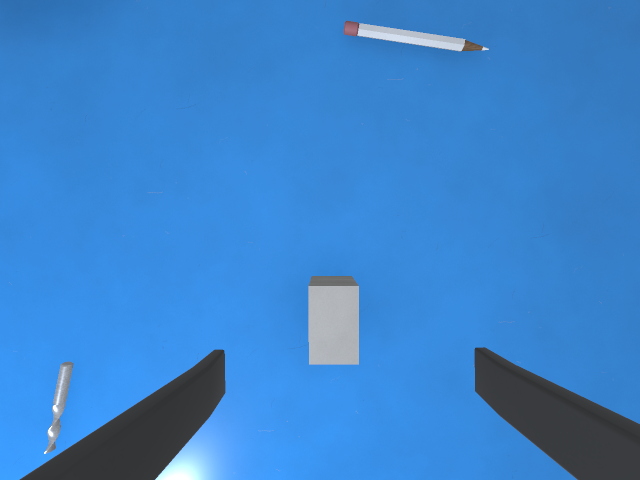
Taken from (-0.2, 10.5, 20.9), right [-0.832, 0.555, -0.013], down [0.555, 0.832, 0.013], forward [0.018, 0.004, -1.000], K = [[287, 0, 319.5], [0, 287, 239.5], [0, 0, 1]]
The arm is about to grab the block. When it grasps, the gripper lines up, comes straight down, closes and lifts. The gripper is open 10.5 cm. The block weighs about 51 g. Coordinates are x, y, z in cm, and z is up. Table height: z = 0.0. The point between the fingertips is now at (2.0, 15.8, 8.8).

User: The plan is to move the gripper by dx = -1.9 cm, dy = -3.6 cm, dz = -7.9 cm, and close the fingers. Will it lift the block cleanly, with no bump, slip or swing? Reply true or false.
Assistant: false
